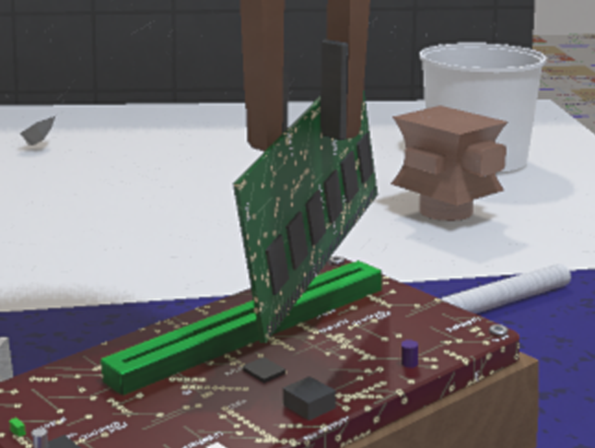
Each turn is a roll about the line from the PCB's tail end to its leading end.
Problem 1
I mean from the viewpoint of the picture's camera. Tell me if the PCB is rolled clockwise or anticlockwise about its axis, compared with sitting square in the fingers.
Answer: Anticlockwise
